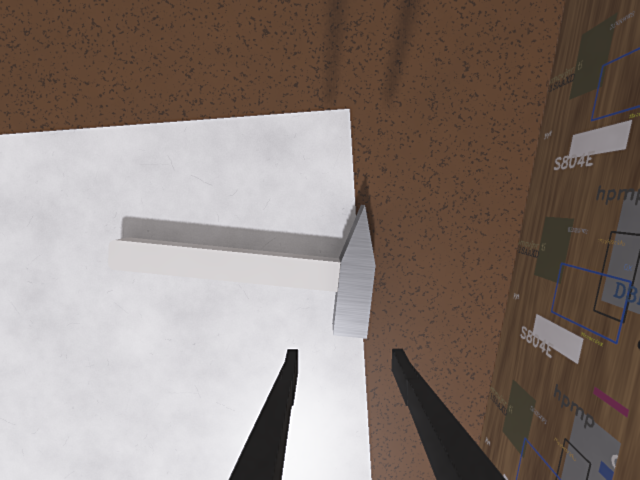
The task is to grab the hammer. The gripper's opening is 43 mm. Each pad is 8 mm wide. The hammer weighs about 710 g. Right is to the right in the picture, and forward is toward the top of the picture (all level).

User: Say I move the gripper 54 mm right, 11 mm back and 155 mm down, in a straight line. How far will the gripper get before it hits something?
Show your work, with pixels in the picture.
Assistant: Path of the gripper's tip: [345, 359] to [393, 294]
Height above the table: 172 mm to 17 mm
After 151 mm, a finger hits the hammer at [365, 302].
Answer: About 151 mm
